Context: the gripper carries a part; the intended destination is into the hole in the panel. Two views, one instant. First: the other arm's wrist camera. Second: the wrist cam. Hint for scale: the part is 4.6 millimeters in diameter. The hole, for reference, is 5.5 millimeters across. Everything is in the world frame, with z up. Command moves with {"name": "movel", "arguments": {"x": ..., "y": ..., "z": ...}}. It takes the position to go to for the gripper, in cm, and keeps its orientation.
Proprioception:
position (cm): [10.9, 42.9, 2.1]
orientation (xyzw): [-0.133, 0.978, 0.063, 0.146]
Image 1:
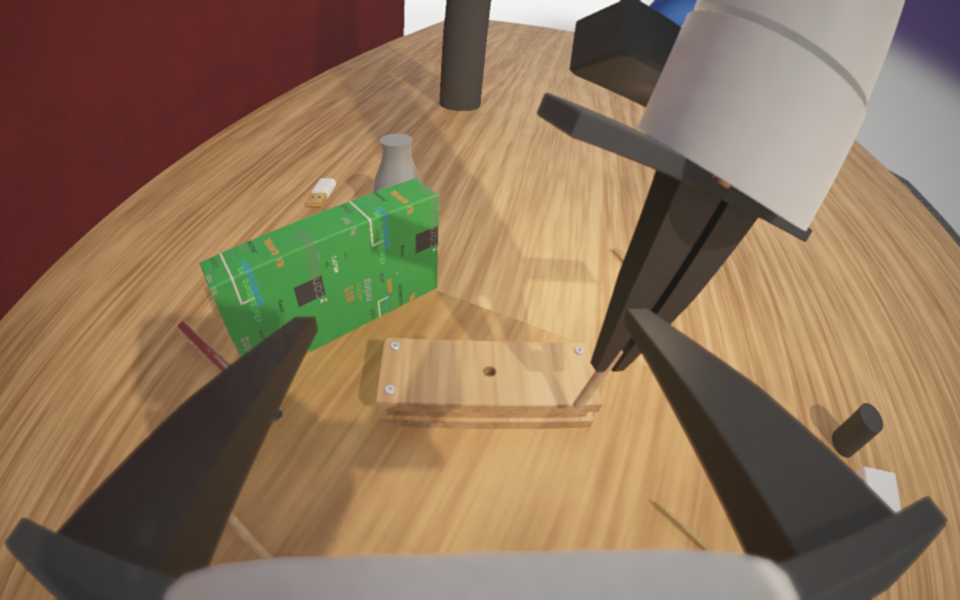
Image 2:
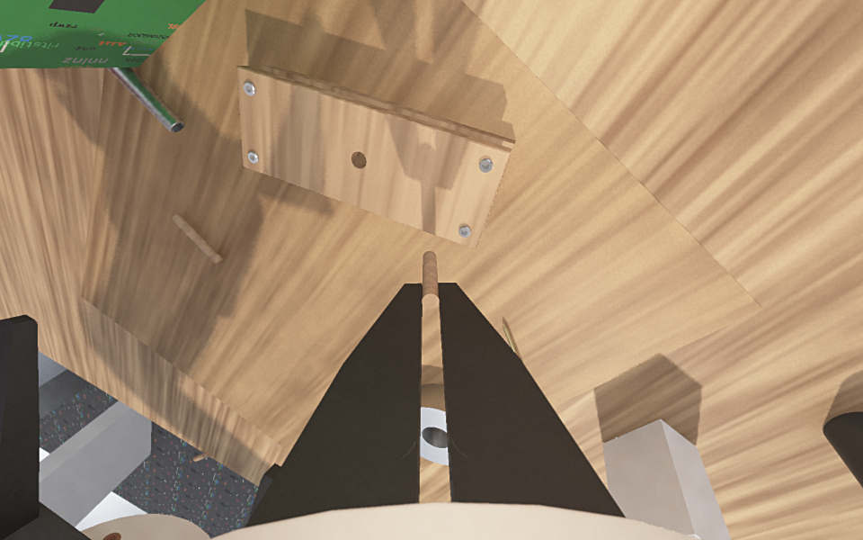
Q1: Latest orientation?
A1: [-0.133, 0.978, 0.063, 0.146]
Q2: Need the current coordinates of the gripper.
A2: [10.9, 42.9, 2.1]
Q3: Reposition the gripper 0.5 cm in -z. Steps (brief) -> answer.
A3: Now at [10.9, 42.9, 2.1]
Move by [0.0, 0.0, -0.5]
x: 10.9 + 0.0 = 10.9
y: 42.9 + 0.0 = 42.9
z: 2.1 - 0.5 = 1.6
So: {"name": "movel", "arguments": {"x": 10.9, "y": 42.9, "z": 1.6}}
